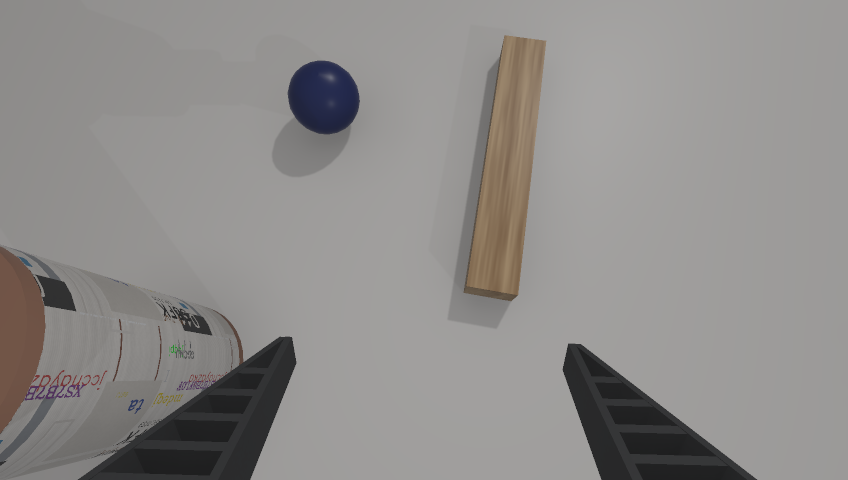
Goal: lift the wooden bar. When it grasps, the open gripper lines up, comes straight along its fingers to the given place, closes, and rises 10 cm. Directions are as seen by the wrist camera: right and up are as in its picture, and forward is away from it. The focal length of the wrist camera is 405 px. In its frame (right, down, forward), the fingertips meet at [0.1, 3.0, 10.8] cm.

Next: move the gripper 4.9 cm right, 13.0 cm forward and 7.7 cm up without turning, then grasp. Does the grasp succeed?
Yes.

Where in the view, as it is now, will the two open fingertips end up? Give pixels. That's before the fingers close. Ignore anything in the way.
[449, 158] and [572, 160]
